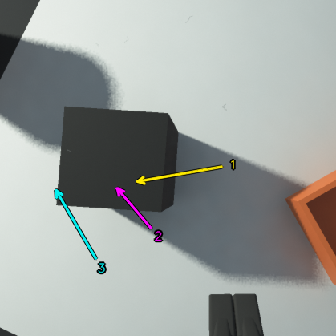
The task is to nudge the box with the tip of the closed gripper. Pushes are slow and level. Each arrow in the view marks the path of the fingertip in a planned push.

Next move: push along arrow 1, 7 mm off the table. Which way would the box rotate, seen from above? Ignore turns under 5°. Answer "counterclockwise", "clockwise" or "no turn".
clockwise
